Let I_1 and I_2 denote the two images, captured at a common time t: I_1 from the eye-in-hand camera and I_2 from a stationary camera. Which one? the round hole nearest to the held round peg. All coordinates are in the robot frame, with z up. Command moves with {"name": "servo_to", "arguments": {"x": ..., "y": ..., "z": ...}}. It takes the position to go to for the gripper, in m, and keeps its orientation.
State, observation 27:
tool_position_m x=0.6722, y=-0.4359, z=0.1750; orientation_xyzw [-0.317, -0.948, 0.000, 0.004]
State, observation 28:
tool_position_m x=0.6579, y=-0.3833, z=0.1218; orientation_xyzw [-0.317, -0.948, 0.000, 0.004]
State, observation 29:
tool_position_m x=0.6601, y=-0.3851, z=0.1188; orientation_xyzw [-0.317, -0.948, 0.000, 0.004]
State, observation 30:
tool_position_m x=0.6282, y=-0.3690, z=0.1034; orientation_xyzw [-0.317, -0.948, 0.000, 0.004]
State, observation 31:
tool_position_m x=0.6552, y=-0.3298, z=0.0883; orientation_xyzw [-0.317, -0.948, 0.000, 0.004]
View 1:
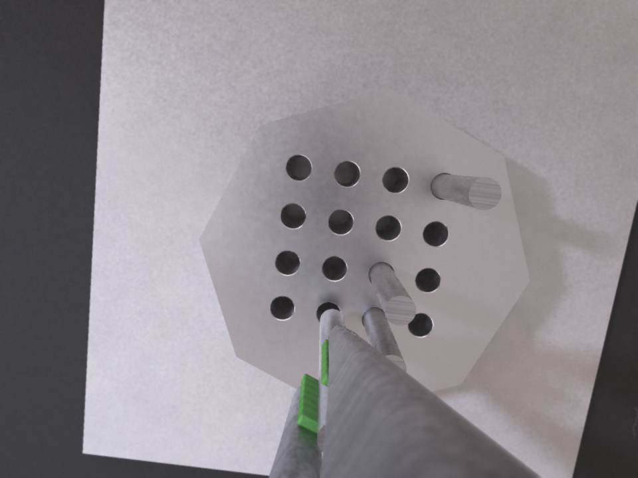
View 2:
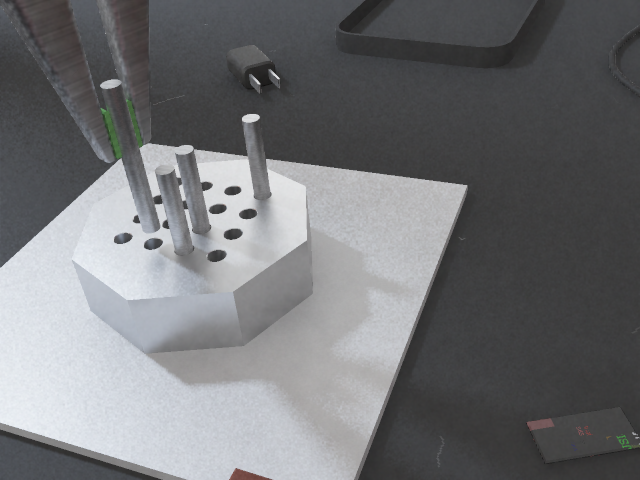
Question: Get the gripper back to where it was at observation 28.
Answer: {"name": "servo_to", "arguments": {"x": 0.6579, "y": -0.3833, "z": 0.1218}}
